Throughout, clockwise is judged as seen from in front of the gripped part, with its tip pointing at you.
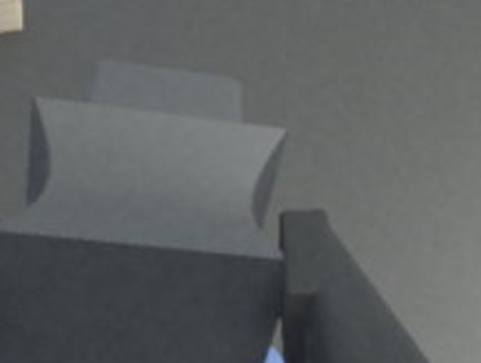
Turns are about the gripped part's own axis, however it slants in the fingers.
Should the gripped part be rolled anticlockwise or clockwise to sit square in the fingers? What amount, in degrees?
11° clockwise
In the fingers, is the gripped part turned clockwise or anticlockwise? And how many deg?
11° anticlockwise
